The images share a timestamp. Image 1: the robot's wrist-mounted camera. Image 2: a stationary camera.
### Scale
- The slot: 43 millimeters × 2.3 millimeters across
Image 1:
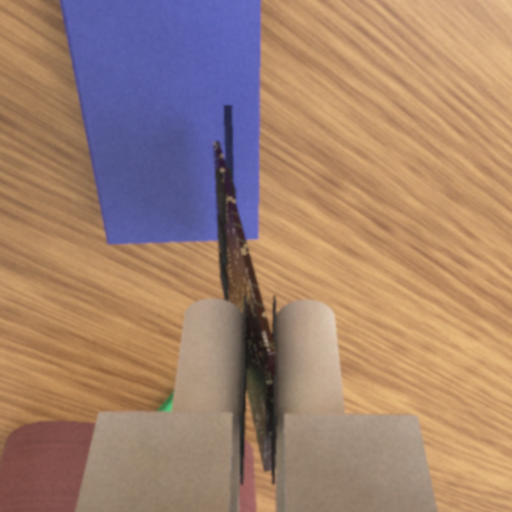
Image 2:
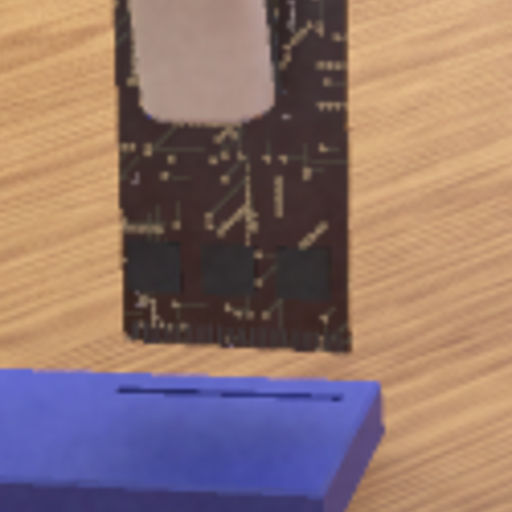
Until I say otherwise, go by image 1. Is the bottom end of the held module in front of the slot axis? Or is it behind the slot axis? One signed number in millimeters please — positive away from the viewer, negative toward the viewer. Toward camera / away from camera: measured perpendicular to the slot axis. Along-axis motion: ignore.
3

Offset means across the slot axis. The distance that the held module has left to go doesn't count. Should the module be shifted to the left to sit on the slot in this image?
No

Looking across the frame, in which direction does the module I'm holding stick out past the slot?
To the left.

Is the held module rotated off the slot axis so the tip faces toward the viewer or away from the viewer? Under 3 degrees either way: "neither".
neither

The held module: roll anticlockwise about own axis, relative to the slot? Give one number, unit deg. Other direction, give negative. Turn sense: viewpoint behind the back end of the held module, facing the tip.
0

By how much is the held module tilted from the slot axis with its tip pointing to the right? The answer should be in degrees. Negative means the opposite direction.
-8
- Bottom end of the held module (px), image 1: [218, 205]
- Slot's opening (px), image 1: [229, 172]
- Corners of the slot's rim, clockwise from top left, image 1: [223, 105], [232, 105], [234, 229], [227, 229]
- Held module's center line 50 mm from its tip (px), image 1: [253, 349]
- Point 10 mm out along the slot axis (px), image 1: [230, 193]
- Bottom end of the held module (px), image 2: [236, 347]
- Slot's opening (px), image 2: [228, 393]
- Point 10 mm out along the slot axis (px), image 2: [224, 344]
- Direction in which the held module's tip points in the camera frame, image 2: [0.02, 0.95, 0.33]
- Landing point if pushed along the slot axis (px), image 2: [241, 402]
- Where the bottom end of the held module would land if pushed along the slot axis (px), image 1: [218, 181]

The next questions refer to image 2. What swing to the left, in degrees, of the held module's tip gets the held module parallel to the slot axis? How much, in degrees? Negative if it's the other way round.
-4

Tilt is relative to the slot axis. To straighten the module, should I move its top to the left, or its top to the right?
Top to the left
